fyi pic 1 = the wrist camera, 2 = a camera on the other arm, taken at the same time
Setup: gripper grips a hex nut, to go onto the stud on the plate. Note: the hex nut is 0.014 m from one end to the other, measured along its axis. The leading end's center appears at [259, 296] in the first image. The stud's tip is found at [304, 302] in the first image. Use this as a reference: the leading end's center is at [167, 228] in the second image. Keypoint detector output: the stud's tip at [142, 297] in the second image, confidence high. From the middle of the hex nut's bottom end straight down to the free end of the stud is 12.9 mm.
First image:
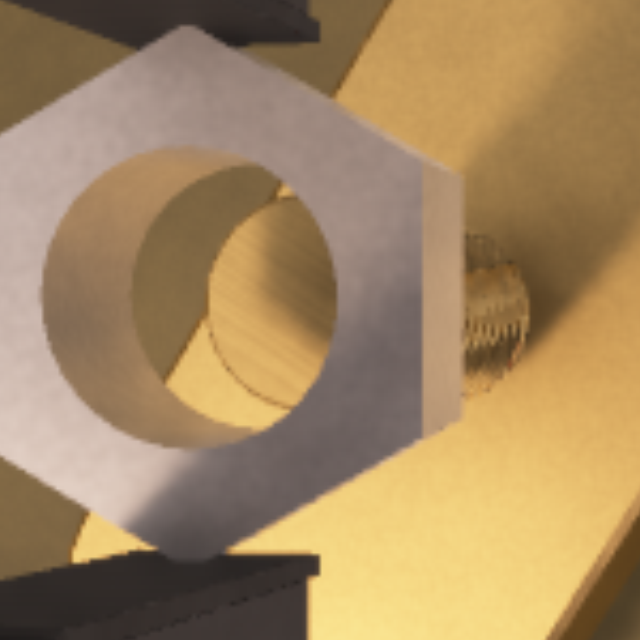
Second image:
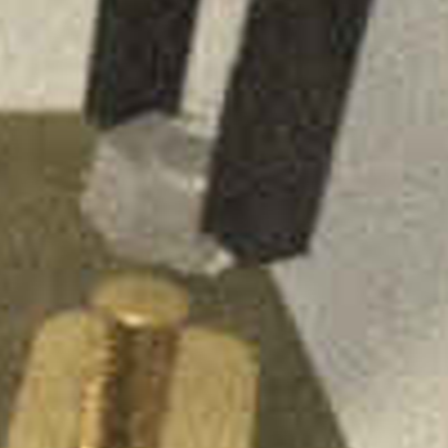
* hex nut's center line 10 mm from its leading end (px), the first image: [209, 297]
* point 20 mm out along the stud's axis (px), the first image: [172, 290]
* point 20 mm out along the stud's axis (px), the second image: [161, 191]
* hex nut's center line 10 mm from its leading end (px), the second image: [186, 174]
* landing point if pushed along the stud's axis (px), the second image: [154, 295]
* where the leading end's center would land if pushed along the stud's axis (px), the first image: [336, 303]
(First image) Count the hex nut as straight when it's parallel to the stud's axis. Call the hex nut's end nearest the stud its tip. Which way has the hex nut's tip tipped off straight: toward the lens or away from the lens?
Away from the lens, by 7.7°.
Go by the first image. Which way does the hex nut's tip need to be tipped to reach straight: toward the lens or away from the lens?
Toward the lens, by 7.7°.
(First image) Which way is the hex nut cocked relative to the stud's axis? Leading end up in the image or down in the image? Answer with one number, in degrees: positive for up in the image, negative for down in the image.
1.9
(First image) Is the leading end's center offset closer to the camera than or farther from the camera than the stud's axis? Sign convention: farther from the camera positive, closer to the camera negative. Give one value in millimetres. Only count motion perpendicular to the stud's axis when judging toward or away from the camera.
-2
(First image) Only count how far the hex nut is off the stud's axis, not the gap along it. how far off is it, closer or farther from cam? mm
closer, 2 mm
